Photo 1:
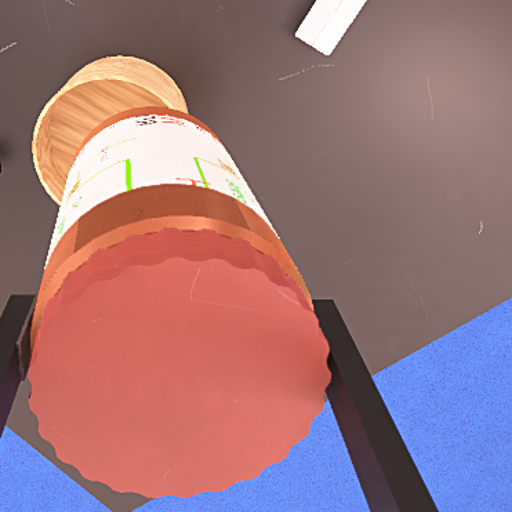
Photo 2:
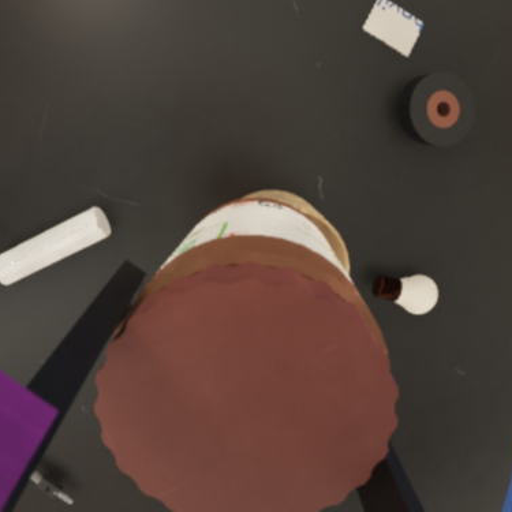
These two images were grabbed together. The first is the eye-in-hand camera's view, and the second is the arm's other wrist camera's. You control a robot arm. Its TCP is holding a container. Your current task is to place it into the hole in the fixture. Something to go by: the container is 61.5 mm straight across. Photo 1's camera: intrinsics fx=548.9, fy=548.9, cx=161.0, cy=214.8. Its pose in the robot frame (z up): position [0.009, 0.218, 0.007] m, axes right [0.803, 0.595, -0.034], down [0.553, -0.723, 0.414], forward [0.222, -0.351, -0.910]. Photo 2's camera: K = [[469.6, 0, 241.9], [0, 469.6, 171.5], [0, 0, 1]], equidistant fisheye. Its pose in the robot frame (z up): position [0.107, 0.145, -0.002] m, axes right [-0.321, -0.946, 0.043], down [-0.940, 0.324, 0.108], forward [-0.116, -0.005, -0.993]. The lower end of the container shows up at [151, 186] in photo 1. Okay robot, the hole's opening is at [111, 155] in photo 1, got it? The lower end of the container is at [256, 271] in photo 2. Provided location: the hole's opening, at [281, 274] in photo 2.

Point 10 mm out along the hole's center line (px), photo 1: [108, 162]
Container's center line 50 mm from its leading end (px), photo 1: [160, 246]
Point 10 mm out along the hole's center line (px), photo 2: [284, 281]
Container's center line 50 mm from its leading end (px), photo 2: [253, 313]
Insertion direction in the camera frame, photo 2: [-0.04, -0.11, 0.99]
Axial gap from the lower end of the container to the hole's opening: 30.5 mm
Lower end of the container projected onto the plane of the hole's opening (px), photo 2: [251, 250]
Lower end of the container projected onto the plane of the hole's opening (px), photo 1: [154, 160]

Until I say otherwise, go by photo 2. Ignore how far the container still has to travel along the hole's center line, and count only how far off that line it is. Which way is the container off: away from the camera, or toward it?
toward

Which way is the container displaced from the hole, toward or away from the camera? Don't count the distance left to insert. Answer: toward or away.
toward

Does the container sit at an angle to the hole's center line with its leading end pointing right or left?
Right

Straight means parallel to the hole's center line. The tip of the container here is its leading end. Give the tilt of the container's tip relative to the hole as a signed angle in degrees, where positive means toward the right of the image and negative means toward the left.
+4.1°

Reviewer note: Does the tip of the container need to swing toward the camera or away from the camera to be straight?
The tip needs to swing 4.3° toward the camera.

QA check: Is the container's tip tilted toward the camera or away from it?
The tip is tilted 4.3° away from the camera.

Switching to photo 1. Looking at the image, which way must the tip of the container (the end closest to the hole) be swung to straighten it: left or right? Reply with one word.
right

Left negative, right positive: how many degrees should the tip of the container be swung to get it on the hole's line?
5.6°
